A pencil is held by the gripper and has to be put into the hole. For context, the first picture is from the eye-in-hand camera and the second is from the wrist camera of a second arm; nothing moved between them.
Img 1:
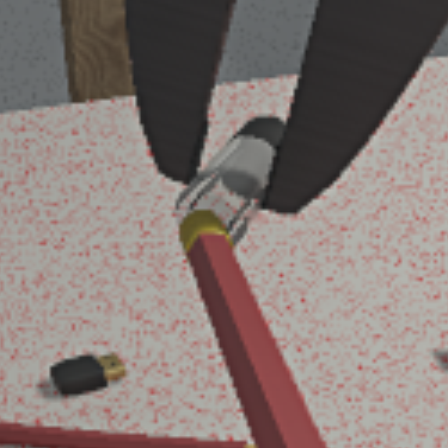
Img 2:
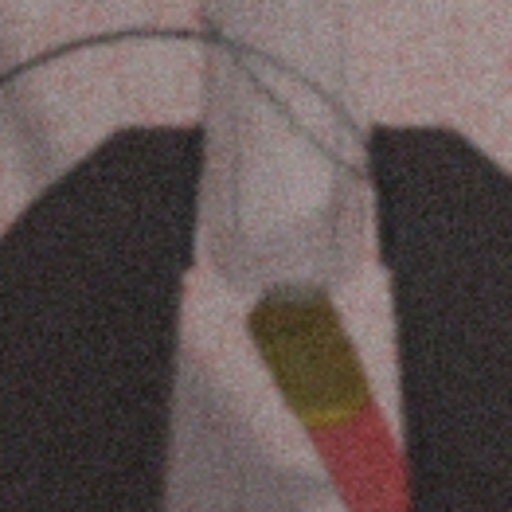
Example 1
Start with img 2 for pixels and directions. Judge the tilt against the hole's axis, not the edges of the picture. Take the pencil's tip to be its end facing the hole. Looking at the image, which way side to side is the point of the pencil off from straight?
Left

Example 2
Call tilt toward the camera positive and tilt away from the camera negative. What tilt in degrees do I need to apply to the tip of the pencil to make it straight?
+7°

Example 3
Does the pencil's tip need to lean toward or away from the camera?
It needs to lean toward the camera.
